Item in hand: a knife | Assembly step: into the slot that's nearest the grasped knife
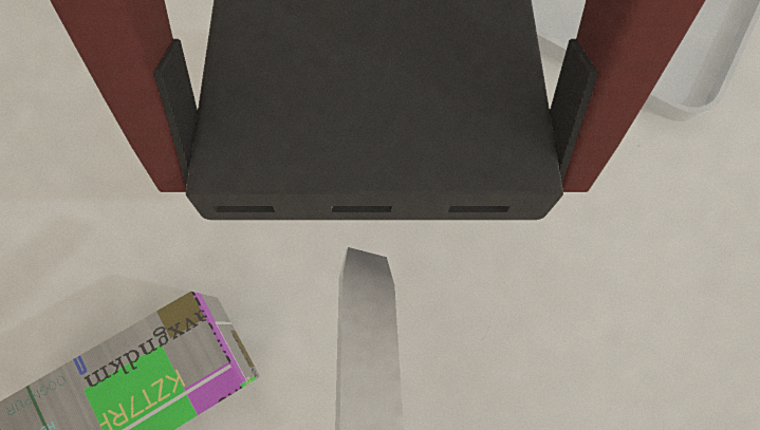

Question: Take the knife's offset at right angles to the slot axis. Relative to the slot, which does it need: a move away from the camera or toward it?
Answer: toward
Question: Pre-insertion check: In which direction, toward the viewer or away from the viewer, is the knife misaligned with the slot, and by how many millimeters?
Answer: Away from the viewer, 3.5 mm
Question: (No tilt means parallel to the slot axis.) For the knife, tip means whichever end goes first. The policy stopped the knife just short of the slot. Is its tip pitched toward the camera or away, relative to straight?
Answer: Its tip is pitched away from the camera.
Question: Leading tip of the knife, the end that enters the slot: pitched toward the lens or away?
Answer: Away
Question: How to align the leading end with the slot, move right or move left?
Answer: Left
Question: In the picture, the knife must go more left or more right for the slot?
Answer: More left
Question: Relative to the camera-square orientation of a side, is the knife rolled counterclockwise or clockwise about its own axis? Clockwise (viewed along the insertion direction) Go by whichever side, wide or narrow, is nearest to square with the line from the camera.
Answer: Clockwise
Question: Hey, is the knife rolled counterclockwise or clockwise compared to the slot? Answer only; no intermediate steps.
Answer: Clockwise
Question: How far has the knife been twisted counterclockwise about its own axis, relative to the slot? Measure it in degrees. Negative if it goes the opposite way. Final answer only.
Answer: -23.1
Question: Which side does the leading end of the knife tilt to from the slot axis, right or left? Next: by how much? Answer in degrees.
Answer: 0.6° left
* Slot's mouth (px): (361, 209)
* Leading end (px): (366, 253)
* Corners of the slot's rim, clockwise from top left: (331, 206), (391, 206), (390, 212), (332, 212)
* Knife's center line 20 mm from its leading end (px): (367, 328)
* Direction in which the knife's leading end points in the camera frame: [-0.01, -0.72, 0.69]
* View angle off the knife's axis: 52.0°
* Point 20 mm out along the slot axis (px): (361, 292)
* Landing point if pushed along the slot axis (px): (366, 214)
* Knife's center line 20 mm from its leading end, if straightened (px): (366, 340)
